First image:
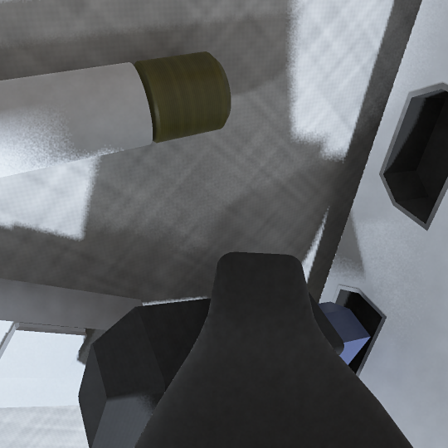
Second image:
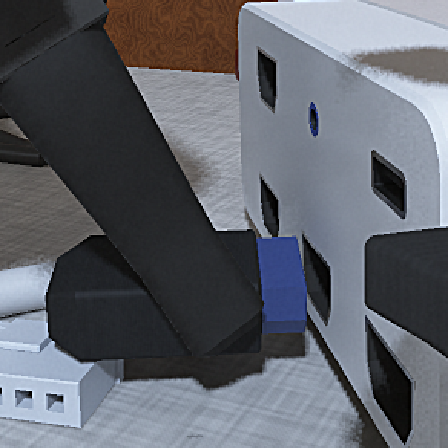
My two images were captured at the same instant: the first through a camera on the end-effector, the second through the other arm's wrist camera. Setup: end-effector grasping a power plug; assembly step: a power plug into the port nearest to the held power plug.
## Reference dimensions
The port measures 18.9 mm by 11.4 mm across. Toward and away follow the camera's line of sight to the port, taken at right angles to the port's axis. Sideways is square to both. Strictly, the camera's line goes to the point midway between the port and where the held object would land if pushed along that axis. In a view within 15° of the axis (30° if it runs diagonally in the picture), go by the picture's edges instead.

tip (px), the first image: (331, 343)
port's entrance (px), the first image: (348, 331)
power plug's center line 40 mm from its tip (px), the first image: (139, 386)
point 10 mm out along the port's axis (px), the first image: (309, 344)
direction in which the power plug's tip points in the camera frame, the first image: [0.81, -0.02, 0.58]
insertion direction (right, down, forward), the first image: [0.86, -0.15, 0.49]
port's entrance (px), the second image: (315, 278)
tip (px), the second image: (301, 286)
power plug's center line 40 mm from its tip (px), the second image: (90, 295)
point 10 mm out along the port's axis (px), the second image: (266, 284)
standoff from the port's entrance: 0.35 cm
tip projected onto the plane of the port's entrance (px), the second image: (319, 284)
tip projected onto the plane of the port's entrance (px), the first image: (345, 338)
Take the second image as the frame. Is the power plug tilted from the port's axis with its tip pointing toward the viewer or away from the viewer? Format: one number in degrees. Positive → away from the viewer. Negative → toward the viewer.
-8
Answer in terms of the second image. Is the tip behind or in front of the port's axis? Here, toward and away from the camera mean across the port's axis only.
in front
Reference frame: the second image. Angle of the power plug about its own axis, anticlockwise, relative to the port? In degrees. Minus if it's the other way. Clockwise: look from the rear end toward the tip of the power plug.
-7
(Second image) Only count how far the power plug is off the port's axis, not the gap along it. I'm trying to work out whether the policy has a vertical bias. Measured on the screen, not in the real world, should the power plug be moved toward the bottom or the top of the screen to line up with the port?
Top
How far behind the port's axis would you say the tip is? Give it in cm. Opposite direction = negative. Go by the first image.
0.20
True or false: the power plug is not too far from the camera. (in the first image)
False
